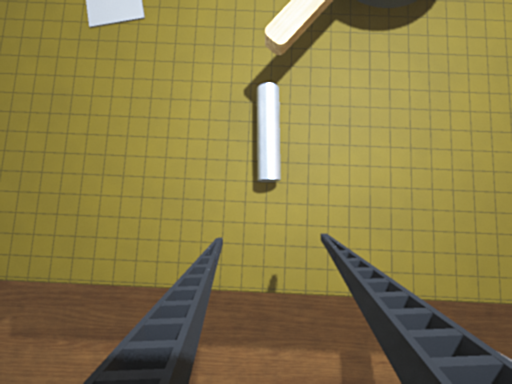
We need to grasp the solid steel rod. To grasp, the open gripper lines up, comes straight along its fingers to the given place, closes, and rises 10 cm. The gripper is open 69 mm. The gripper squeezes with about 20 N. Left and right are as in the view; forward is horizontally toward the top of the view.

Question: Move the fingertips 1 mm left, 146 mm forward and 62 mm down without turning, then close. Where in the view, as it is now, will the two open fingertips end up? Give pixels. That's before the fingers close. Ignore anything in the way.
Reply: (233, 91) and (299, 88)

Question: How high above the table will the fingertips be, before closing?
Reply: 19 mm

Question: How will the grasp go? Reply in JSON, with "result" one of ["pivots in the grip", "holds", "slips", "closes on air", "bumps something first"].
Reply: {"result": "slips"}
